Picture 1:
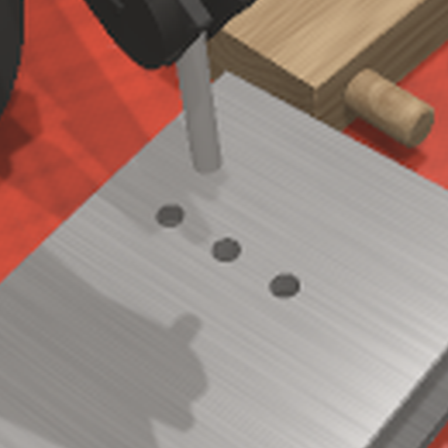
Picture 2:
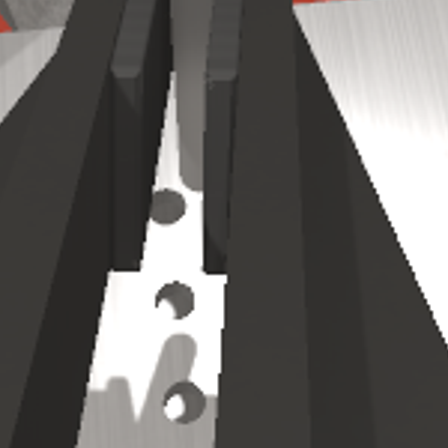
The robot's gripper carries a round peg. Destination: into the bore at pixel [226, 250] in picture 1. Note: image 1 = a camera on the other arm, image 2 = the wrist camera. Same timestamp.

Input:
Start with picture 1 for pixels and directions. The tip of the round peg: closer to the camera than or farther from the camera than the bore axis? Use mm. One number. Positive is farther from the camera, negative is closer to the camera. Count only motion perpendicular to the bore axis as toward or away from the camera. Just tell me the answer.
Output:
-4.4
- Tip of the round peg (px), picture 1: (207, 162)
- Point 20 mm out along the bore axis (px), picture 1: (212, 165)
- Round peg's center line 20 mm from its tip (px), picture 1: (191, 59)
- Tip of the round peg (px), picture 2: (200, 173)
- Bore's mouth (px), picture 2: (175, 300)
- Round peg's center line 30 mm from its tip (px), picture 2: (195, 16)
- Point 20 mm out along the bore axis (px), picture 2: (169, 227)
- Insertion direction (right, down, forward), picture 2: [-0.04, 0.58, 0.81]
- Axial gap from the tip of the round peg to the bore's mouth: 25.8 mm
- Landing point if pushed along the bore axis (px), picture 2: (203, 274)
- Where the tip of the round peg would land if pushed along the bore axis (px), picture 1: (225, 273)
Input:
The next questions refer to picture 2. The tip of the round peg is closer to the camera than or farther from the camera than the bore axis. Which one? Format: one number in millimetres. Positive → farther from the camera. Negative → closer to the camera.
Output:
2.9
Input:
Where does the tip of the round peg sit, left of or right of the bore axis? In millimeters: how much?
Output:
Right, 3.3 mm
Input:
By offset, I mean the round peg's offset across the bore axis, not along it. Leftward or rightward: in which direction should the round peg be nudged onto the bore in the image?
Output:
Leftward
